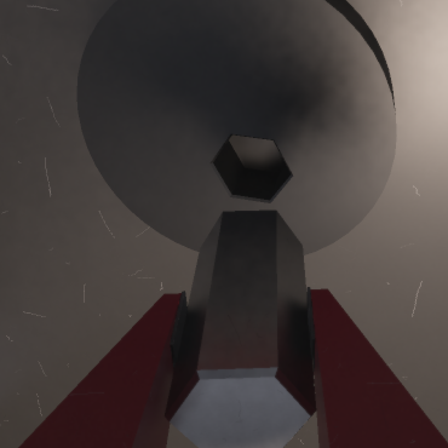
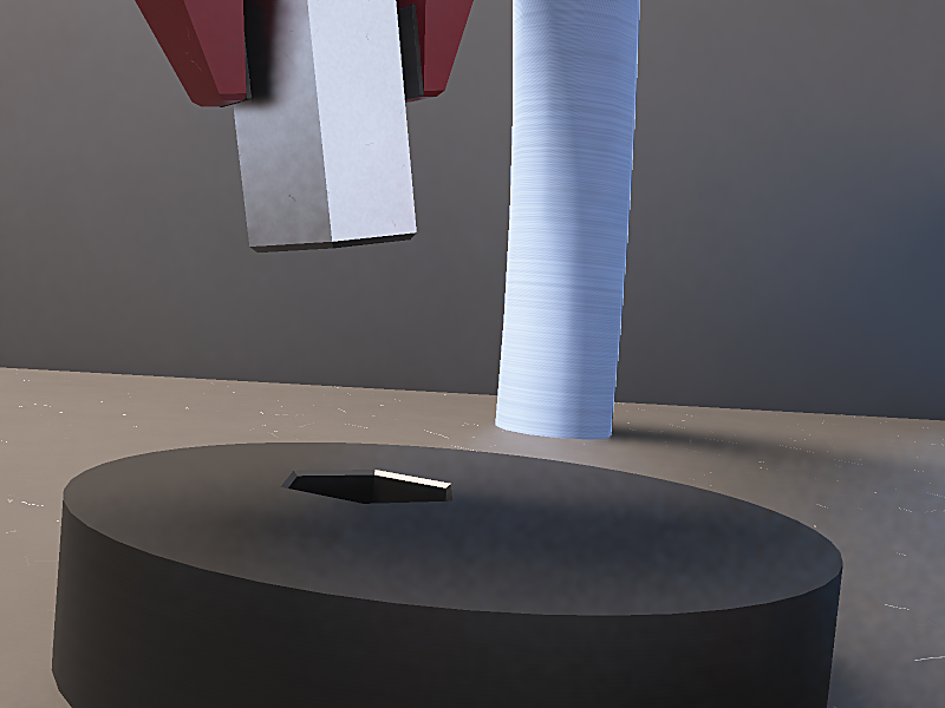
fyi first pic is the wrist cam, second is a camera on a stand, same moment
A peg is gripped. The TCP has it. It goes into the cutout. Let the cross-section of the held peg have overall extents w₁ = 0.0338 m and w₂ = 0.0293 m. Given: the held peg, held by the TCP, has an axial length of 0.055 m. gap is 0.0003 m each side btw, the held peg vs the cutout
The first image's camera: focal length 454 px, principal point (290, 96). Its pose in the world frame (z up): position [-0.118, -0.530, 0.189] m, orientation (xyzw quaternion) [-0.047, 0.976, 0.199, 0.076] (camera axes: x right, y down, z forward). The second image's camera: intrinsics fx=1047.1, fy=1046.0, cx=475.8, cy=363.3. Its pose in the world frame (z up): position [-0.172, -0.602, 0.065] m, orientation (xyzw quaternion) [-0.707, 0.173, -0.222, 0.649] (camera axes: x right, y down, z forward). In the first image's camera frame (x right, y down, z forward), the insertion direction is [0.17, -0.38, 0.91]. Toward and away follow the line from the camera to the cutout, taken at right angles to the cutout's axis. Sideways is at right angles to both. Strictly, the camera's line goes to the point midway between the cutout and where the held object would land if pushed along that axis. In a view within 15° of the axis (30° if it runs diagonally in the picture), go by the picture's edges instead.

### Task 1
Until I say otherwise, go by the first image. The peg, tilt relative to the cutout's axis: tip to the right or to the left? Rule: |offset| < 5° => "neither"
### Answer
left

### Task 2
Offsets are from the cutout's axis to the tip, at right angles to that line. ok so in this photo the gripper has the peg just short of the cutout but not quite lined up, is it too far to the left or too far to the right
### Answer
too far to the right

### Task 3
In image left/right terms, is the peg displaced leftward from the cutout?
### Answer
No

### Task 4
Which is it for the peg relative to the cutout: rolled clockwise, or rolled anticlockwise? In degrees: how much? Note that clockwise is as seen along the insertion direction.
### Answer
4° anticlockwise

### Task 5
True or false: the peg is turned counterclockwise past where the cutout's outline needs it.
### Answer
True

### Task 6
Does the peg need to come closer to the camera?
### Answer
No.

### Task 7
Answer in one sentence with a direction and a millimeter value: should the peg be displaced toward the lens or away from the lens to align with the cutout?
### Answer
It should be displaced 4.1 mm away from the lens.
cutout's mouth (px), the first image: (251, 169)
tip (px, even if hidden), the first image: (251, 244)
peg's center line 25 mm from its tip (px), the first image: (247, 306)
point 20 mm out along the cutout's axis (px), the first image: (238, 196)
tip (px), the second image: (335, 244)
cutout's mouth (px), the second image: (369, 485)
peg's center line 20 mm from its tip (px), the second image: (324, 133)
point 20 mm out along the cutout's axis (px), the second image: (378, 382)
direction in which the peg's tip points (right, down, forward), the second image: [0.08, 0.98, 0.16]
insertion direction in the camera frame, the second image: [-0.09, 0.99, 0.06]
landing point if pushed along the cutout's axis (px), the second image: (315, 487)
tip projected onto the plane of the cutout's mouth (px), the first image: (277, 171)

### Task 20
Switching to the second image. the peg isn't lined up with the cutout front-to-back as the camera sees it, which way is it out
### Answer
forward, toward the camera

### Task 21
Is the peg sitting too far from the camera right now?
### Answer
No
